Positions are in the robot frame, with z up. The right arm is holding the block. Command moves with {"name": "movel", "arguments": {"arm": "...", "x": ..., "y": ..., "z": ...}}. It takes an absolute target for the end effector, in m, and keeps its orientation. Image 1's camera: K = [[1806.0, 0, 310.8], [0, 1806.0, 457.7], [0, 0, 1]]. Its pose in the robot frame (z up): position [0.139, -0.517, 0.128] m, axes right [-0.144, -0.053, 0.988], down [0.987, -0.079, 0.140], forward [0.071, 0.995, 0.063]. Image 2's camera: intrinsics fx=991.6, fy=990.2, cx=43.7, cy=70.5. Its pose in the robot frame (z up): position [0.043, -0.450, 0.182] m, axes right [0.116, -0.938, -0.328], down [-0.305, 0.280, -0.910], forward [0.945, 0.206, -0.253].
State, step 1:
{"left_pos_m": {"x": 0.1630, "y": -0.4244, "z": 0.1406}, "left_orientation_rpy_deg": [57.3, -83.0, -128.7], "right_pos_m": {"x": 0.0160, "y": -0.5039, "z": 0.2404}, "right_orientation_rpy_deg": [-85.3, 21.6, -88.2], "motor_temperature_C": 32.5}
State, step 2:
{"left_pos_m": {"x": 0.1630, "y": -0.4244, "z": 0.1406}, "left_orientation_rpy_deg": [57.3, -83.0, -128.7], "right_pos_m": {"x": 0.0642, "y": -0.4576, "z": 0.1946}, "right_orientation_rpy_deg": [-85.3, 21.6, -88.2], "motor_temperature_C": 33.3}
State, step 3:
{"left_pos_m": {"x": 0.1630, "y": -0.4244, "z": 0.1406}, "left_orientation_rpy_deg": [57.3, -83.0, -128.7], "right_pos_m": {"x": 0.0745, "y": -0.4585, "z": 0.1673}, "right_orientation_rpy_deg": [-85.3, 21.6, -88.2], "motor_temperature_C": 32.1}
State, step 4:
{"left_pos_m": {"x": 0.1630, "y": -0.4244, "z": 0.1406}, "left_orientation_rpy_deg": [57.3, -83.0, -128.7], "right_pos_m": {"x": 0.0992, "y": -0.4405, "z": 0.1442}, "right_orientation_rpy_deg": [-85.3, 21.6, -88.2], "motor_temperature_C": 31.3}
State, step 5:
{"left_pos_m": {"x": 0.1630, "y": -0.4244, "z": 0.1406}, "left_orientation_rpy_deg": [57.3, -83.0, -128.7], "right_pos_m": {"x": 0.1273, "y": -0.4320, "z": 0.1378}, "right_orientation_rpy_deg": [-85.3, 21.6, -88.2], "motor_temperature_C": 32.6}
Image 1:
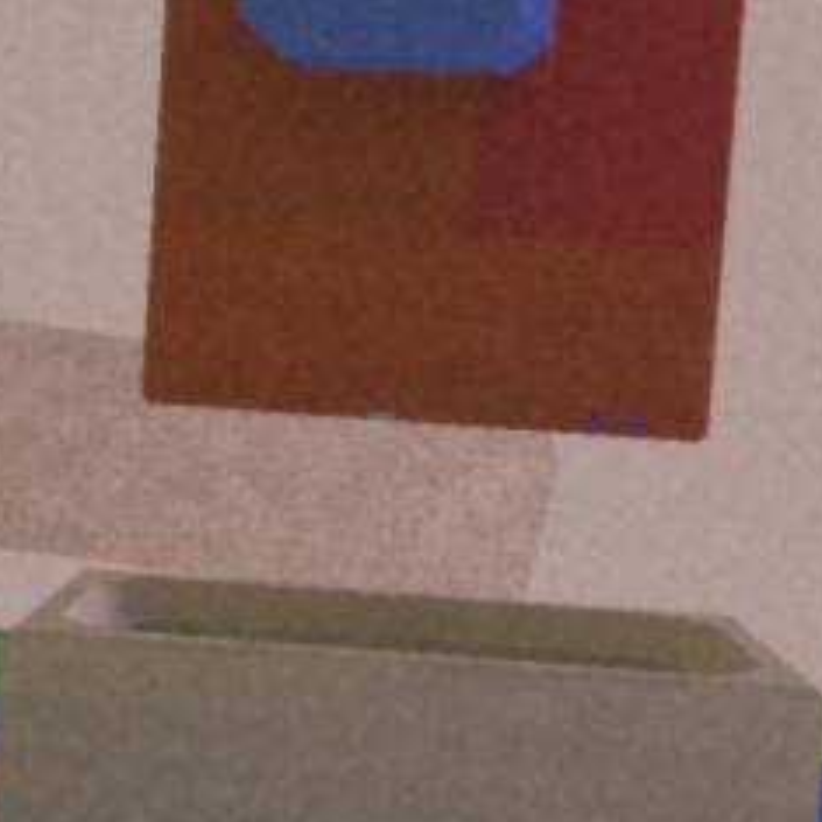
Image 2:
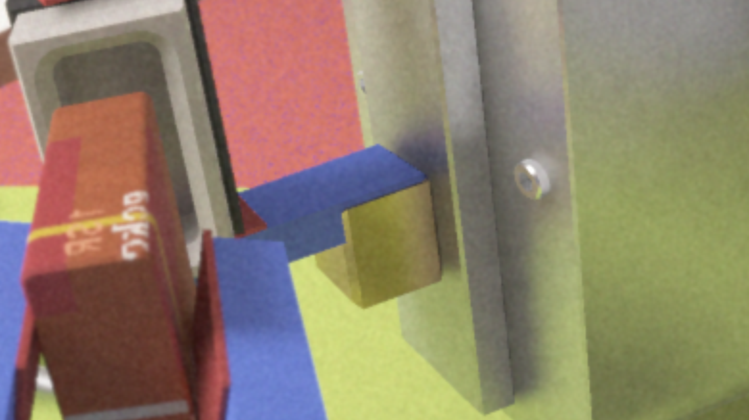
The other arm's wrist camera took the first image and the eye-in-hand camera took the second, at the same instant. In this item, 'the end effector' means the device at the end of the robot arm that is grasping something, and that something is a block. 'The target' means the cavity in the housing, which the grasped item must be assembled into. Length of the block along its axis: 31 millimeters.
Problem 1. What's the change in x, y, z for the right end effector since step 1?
{"x": 0.1113, "y": 0.0719, "z": -0.1026}

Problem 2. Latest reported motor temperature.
32.6 C

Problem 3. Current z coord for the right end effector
0.1378

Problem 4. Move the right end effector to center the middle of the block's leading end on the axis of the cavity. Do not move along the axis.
{"name": "movel", "arguments": {"arm": "right", "x": 0.1273, "y": -0.4321, "z": 0.1379}}

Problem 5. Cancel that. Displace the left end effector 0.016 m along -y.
{"name": "movel", "arguments": {"arm": "left", "x": 0.1630, "y": -0.4404, "z": 0.1406}}
